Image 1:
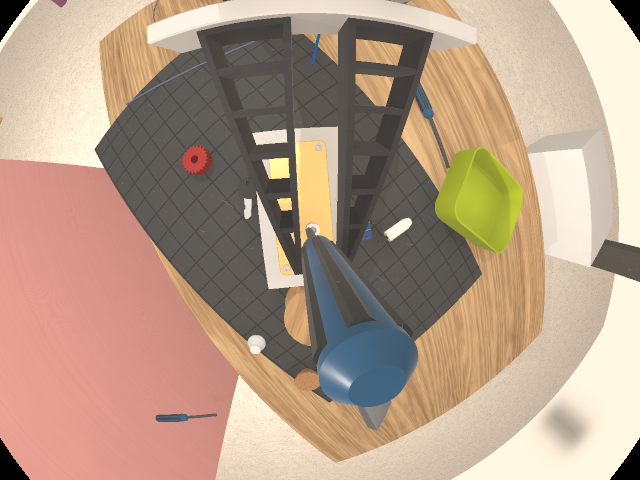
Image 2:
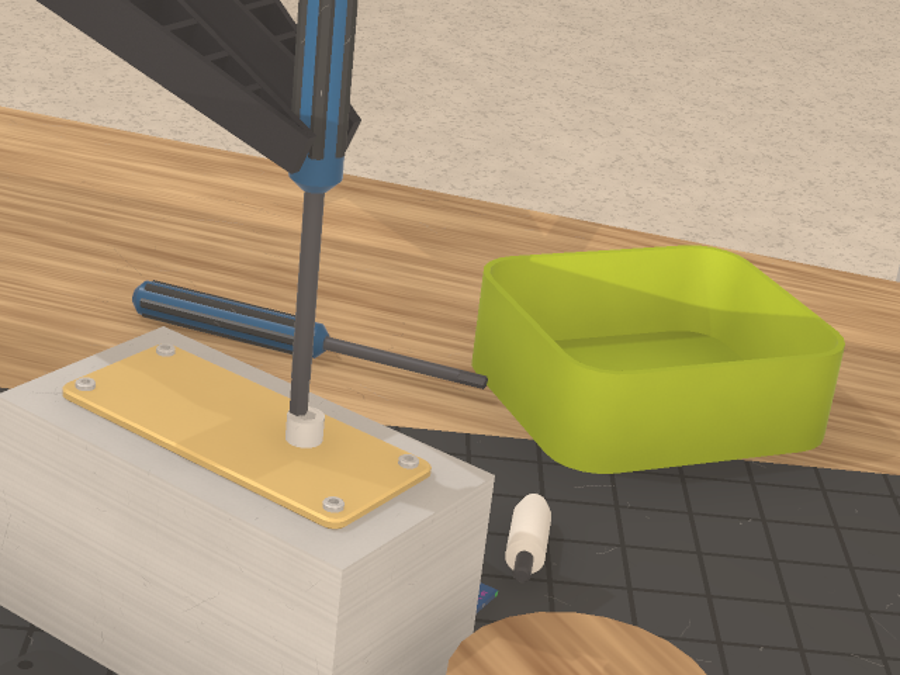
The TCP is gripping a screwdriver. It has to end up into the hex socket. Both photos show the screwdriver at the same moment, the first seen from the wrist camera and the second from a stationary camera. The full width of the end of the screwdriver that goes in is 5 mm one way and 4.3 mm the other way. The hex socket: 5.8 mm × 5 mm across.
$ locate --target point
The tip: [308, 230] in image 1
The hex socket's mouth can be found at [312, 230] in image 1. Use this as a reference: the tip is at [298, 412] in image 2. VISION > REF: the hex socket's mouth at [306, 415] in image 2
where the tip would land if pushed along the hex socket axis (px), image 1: [308, 230]
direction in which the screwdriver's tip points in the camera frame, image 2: [-0.10, 0.89, 0.45]
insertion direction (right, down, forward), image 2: [-0.11, 0.89, 0.44]
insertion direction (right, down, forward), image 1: [-0.11, -0.17, 0.98]
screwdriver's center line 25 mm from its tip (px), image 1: [311, 236]
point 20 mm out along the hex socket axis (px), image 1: [315, 234]
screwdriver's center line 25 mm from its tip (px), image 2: [304, 325]
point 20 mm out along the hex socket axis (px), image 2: [311, 346]

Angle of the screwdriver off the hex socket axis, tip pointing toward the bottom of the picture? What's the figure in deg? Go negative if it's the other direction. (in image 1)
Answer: 0
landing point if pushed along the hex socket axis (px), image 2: [297, 418]
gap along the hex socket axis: 1.7 mm

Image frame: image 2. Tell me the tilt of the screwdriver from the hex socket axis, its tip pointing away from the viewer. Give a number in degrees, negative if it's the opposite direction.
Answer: 1

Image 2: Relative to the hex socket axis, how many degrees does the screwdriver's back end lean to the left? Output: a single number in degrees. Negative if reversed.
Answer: 0
